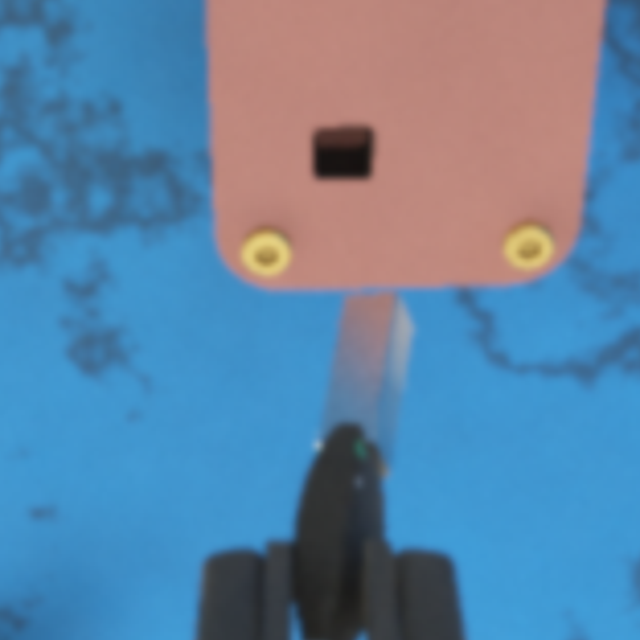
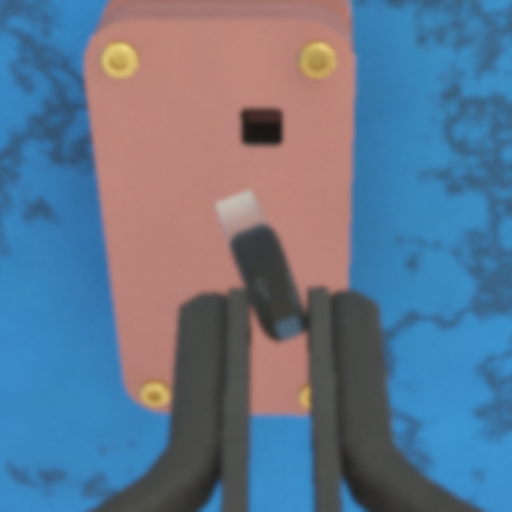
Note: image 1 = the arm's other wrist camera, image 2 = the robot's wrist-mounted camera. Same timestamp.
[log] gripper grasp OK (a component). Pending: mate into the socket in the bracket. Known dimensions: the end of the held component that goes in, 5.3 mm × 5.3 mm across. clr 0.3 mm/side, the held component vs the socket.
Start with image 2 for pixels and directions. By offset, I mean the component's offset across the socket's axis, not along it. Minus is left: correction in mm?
1.7 mm
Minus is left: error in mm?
-1.7 mm
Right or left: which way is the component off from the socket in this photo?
It's off to the left.
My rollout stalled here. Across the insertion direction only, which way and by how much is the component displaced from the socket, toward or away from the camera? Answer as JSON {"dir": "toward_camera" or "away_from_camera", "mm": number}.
{"dir": "toward_camera", "mm": 1.5}
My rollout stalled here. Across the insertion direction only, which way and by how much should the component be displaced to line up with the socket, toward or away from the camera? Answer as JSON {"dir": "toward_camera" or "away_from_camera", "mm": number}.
{"dir": "away_from_camera", "mm": 1.5}
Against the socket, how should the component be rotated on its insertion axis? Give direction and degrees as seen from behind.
Clockwise 17°
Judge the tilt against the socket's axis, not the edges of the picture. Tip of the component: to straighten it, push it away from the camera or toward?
Toward
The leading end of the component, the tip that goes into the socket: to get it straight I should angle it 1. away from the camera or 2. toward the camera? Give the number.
2
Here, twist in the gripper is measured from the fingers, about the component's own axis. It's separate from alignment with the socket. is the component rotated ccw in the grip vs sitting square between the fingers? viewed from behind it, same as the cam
yes
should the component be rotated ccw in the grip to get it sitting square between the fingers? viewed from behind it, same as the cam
no
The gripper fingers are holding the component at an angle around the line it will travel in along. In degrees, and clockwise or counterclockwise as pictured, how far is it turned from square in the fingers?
18 degrees, counterclockwise
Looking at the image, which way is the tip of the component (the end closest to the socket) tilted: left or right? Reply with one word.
left
